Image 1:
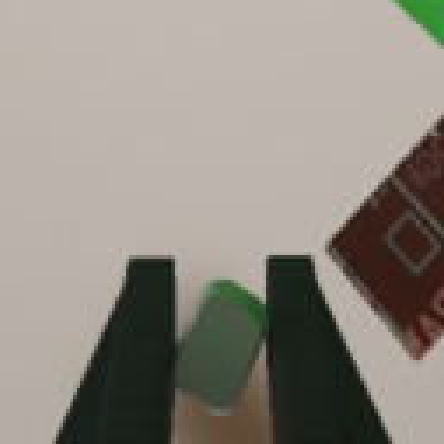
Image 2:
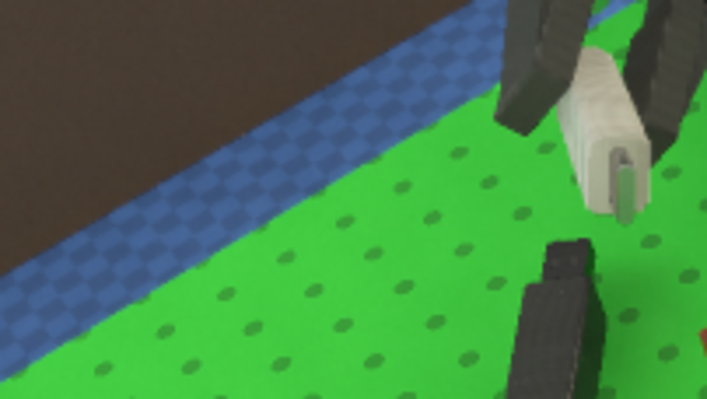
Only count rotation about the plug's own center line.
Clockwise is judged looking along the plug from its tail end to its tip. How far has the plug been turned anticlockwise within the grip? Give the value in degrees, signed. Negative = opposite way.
-29
